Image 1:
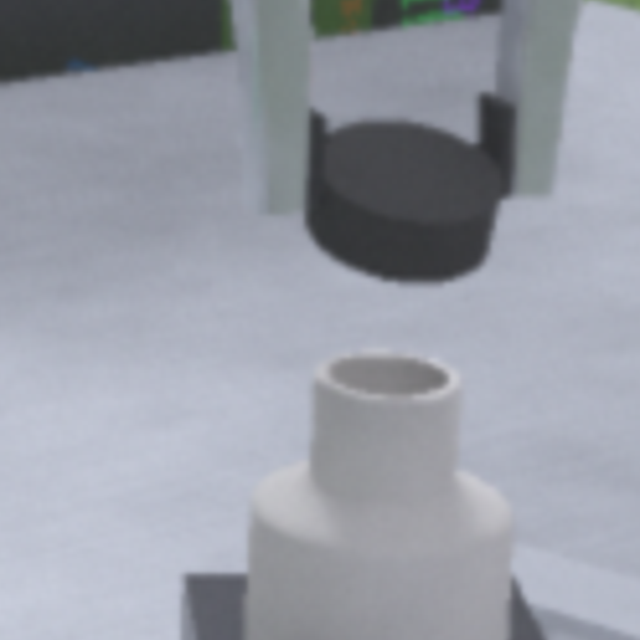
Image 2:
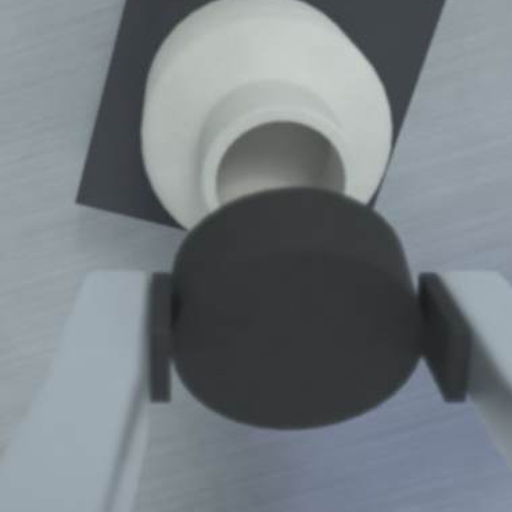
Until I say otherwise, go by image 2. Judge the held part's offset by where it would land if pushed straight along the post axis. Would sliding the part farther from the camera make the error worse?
Yes
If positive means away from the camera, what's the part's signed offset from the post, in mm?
+3.4 mm
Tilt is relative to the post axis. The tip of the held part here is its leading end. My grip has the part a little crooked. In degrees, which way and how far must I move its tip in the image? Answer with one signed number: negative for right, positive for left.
5.3°
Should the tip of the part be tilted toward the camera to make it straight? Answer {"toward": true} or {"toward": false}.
{"toward": false}
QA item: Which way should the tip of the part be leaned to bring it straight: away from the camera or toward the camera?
The tip should be leaned 17.1° away from the camera.
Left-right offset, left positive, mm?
2.8 mm
